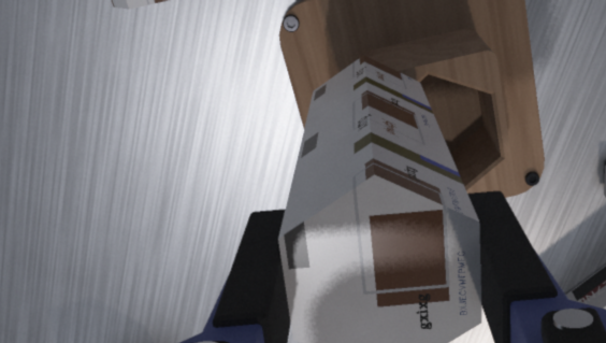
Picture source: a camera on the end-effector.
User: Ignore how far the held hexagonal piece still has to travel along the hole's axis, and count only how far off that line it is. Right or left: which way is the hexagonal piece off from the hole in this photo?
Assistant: It's off to the left.
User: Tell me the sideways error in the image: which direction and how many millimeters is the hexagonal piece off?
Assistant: Left, 19 mm
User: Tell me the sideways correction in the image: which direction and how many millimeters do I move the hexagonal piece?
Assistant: Right, 19 mm
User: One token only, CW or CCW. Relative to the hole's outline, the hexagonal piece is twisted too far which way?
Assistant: CW
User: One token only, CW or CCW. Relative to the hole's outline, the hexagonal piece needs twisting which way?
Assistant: CCW
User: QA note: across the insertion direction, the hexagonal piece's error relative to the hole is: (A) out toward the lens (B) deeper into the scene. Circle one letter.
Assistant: A
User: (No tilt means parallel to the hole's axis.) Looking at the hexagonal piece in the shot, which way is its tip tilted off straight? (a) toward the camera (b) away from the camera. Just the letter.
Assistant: b
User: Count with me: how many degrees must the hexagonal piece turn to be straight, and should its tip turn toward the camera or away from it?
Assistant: 3 degrees, toward the camera.
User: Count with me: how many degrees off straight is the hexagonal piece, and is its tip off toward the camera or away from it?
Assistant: 3 degrees, away from the camera.
